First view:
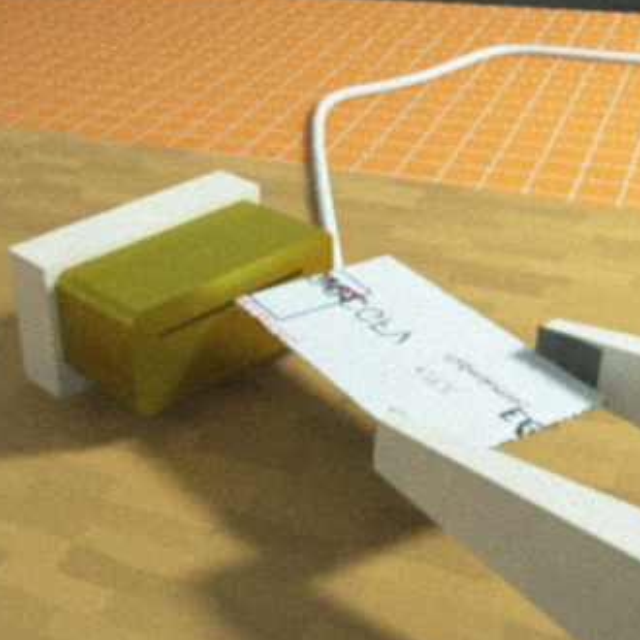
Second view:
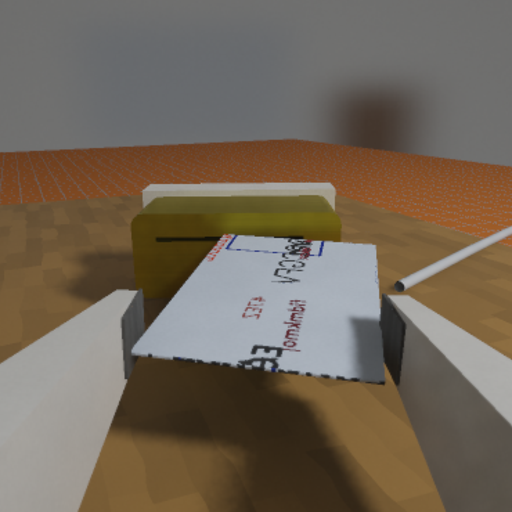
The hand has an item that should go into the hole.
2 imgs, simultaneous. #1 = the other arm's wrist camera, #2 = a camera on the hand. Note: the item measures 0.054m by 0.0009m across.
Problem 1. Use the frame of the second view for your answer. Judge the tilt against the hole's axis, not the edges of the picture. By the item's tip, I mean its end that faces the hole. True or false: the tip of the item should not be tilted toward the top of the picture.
True
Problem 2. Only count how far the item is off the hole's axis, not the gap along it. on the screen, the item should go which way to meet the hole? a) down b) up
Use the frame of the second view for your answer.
a
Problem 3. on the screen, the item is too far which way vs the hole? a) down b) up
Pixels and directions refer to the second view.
b
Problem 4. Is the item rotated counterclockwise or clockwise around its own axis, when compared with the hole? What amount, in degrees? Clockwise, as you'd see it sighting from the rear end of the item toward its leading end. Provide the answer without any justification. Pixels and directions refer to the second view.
Clockwise, 2 degrees
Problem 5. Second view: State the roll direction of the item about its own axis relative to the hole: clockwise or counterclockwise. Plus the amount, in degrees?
Clockwise, 2 degrees
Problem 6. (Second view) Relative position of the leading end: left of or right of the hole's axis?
Right
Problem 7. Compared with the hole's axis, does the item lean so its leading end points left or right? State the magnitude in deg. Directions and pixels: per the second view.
Right, 11 degrees
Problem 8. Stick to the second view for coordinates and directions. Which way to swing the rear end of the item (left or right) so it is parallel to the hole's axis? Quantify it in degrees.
Right, 11 degrees
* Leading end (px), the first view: [313, 277]
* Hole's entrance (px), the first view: [234, 302]
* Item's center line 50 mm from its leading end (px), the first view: [426, 360]
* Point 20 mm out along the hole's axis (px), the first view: [283, 326]
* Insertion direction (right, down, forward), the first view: [-0.64, -0.33, 0.69]
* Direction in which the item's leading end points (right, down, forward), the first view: [-0.49, -0.44, 0.75]
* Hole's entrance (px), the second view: [229, 239]
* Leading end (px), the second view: [297, 240]
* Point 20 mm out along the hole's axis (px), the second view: [226, 254]
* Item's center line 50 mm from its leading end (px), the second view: [277, 297]
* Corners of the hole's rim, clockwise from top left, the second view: [157, 237], [301, 236], [301, 240], [157, 241]
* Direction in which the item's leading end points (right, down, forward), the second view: [0.21, -0.36, 0.91]
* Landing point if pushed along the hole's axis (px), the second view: [296, 235]
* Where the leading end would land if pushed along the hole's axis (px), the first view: [296, 270]
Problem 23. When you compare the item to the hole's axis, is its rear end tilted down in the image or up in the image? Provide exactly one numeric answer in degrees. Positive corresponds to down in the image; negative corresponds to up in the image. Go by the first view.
9
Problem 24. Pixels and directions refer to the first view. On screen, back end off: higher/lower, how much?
Lower, 9°
